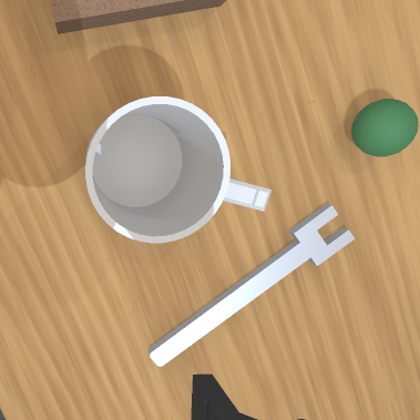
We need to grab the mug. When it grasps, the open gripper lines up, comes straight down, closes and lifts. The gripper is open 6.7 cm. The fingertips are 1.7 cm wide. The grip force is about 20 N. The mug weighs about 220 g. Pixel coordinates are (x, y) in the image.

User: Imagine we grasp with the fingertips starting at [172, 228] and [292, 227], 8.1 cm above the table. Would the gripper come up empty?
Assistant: Yes.
